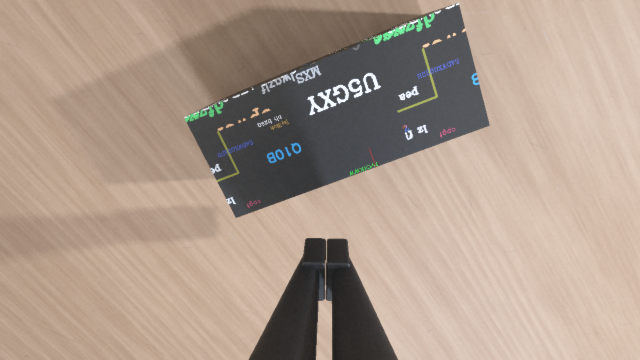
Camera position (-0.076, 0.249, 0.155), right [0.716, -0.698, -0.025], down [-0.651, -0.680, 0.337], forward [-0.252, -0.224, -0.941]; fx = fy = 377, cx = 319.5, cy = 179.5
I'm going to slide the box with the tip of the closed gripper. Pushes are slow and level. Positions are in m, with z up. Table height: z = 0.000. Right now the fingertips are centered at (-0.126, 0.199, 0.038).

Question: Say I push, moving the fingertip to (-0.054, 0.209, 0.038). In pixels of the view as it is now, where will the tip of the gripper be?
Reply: (476, 91)

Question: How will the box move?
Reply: It slides, and turns counterclockwise by about 20° (seen from above).

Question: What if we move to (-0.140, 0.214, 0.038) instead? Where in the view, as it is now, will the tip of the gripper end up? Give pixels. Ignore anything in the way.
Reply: (269, 252)

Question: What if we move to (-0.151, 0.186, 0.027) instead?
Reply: (303, 298)

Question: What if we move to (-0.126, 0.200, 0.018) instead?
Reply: (325, 228)

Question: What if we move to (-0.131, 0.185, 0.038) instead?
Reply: (342, 287)

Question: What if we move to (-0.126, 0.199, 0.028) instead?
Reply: (326, 242)

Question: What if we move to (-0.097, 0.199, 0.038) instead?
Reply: (389, 202)

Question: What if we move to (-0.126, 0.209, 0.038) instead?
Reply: (306, 237)

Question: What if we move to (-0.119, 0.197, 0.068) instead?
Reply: (350, 302)
